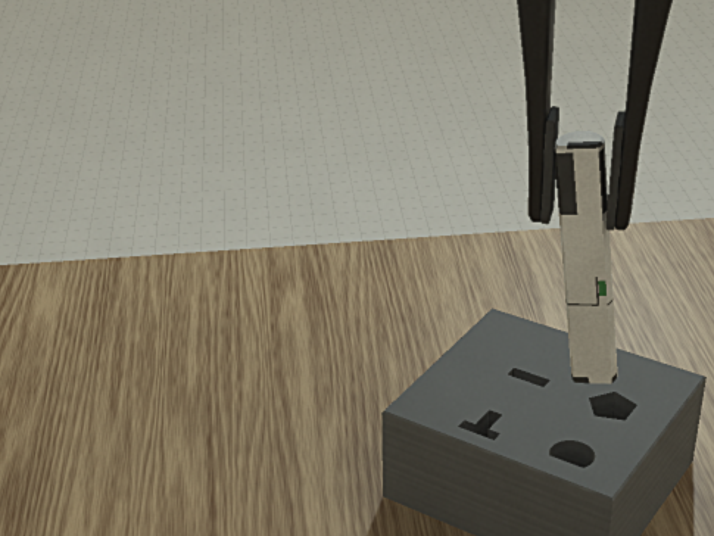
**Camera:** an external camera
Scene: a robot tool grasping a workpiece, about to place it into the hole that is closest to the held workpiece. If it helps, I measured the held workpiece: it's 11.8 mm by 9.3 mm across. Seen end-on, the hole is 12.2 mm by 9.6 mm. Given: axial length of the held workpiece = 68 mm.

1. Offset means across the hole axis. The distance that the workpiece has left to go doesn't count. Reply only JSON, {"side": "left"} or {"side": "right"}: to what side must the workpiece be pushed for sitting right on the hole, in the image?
{"side": "left"}

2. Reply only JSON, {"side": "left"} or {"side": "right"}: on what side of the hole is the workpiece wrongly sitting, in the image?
{"side": "right"}

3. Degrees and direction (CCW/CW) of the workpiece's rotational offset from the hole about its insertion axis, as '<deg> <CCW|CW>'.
19 CCW

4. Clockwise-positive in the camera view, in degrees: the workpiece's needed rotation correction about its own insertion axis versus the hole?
19°

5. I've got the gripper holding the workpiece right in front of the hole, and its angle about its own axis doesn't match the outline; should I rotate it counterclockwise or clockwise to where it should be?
Rotate it 19° clockwise.

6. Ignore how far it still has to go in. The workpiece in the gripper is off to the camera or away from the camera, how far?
Away from the camera, 7.9 mm.

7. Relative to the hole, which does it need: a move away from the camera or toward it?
toward

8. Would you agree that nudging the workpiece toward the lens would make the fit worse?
No

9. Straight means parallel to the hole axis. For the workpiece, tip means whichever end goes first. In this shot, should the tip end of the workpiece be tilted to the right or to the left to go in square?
It should be tilted to the left.

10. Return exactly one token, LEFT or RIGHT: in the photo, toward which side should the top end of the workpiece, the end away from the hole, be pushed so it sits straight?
RIGHT
